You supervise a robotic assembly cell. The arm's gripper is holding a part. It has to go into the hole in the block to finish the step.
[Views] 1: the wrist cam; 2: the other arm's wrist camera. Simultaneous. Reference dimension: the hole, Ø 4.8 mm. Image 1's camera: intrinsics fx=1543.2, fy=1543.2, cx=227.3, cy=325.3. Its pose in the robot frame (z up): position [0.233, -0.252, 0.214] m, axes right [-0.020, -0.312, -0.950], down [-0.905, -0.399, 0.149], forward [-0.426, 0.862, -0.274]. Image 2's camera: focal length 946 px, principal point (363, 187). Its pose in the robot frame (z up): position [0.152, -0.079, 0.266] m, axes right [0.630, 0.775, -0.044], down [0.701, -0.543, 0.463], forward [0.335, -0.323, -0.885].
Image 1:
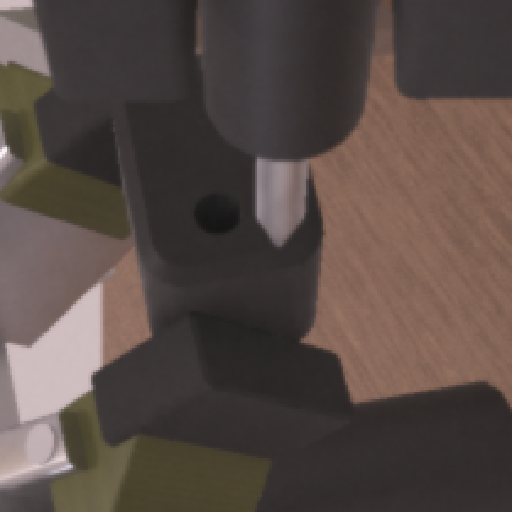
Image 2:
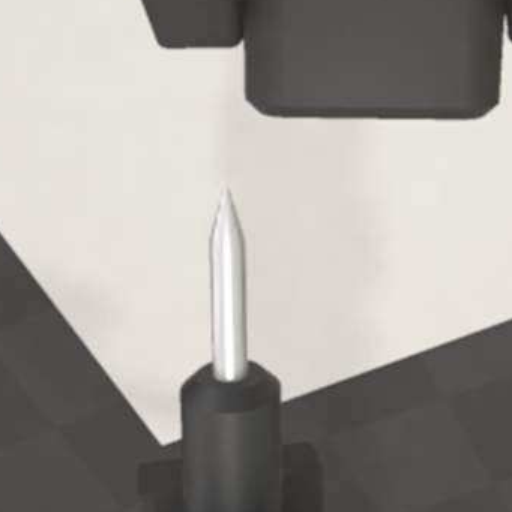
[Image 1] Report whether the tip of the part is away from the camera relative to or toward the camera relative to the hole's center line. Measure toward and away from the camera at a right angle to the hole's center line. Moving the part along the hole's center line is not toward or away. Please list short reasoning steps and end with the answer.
Image 1: tip at (278, 243), hole at (217, 213)
Image 2: tip at (226, 187), hole at (309, 105)
Let g be the gap along the axis, d the offset away from image 1's camera, and s the offset to the right in image 1
s ≈ 5.9 mm
In image 1 it looks -3.0 mm out along the axis: 0.47 g + 0.88 d - 0.04 s = -3.0
In image 2 it looks 9.6 mm out along the axis: 0.98 g - 0.03 d - 0.19 s = 9.6
Solving: g = 10.7 mm, d = -8.8 mm
Answer: toward
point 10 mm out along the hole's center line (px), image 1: (215, 164)
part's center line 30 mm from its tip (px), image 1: (286, 62)
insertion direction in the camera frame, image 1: [0.01, 0.40, 0.91]
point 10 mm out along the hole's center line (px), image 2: (309, 192)
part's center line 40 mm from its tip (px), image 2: (233, 485)
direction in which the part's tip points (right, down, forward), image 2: [0.02, -0.96, -0.28]
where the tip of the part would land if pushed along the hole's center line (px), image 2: (224, 97)
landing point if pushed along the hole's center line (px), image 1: (277, 292)

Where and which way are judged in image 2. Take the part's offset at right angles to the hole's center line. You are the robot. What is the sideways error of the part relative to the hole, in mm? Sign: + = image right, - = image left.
-9.5 mm

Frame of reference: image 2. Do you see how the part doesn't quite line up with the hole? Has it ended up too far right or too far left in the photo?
It's ended up too far left.
